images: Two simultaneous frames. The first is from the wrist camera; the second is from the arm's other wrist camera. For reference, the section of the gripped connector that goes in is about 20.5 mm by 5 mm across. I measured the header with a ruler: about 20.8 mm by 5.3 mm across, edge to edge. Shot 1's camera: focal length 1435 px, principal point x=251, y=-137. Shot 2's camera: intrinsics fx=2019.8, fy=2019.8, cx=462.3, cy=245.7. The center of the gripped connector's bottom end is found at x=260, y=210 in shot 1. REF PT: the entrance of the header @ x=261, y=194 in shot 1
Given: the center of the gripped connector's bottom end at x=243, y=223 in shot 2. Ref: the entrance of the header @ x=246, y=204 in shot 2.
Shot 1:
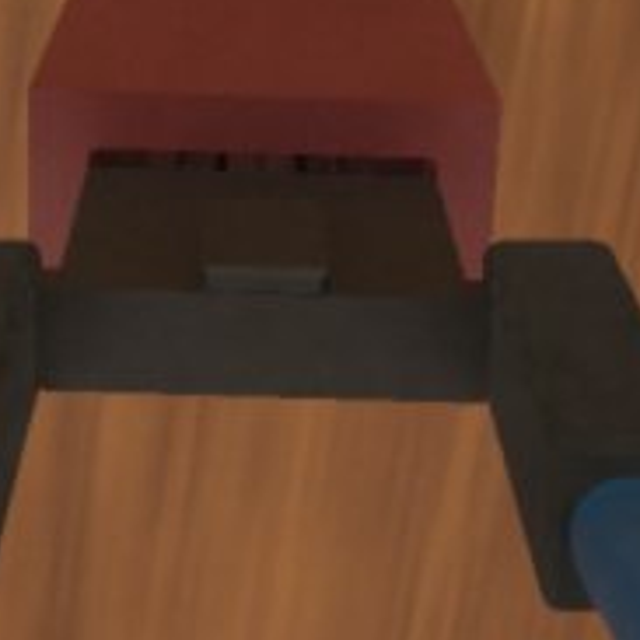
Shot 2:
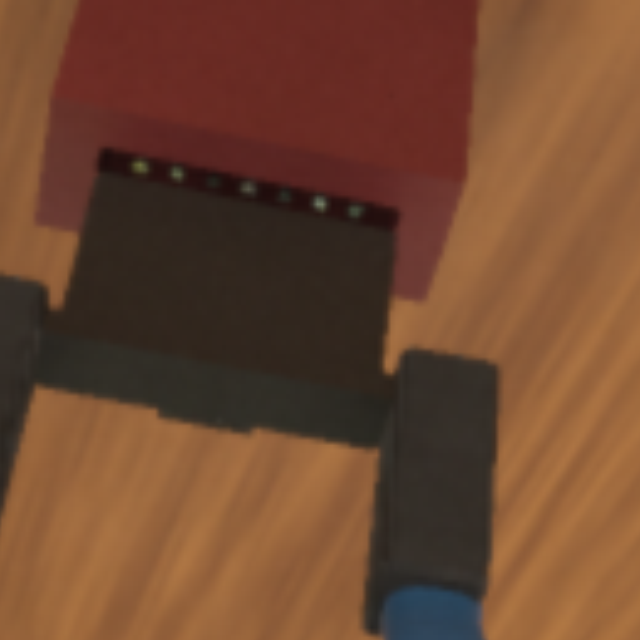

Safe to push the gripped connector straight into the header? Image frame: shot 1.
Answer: Yes. It's lined up and straight, so guide it straight in.
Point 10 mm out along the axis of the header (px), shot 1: x=262, y=275
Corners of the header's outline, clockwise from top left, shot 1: x=88, y=147, x=437, y=158, x=432, y=240, x=87, y=229
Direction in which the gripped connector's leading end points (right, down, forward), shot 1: [0.00, -0.21, 0.98]
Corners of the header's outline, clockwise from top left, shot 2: x=99, y=146, x=402, y=209, x=386, y=260, x=90, y=200
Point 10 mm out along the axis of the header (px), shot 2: x=226, y=313
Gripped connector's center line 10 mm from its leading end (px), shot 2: x=223, y=334
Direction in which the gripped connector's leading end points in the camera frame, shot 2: [0.05, -0.72, 0.69]
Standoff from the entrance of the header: 2 mm
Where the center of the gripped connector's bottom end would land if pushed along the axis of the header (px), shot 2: x=247, y=203
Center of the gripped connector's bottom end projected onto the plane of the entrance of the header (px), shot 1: x=260, y=195
